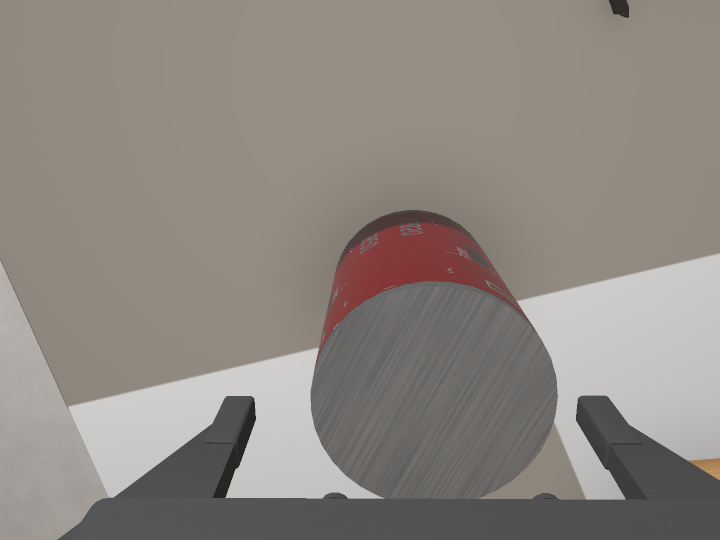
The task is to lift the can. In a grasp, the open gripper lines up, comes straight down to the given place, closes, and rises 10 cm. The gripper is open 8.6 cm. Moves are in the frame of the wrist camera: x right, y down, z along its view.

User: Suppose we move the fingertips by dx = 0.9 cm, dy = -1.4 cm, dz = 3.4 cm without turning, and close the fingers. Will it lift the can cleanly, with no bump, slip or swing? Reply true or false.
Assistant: true

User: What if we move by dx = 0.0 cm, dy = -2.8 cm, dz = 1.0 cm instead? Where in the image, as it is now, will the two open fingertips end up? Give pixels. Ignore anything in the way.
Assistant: [261, 302] and [562, 301]

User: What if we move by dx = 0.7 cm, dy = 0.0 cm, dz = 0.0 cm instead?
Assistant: [279, 408] and [600, 408]

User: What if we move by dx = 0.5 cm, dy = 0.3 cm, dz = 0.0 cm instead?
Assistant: [274, 418] and [595, 418]

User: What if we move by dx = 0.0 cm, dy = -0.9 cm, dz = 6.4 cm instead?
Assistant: [285, 344] and [514, 343]

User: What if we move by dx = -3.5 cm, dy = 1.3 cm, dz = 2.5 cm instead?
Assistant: [158, 430] and [434, 430]

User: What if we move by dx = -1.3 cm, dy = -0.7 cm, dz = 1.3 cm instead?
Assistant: [218, 373] and [514, 372]
